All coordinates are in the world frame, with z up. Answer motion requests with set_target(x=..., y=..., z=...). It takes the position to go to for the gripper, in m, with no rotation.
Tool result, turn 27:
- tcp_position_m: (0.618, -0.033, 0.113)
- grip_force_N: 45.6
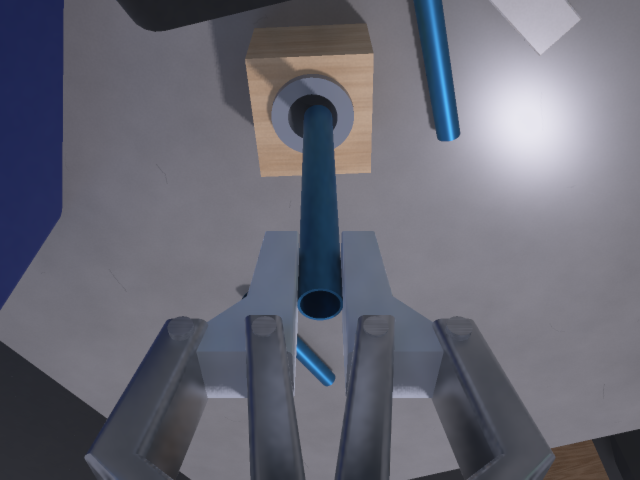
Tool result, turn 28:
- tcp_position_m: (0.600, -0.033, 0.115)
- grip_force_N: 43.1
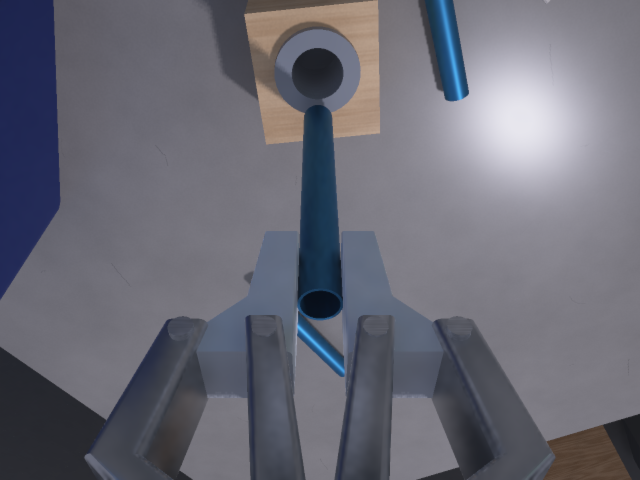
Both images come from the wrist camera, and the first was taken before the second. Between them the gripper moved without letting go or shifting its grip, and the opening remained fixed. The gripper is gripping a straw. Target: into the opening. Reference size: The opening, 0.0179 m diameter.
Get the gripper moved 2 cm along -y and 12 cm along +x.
set_target(x=0.720, y=-0.053, z=0.115)
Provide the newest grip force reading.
43.1 N
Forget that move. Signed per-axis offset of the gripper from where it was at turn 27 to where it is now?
(-0.018, 0.000, 0.002)
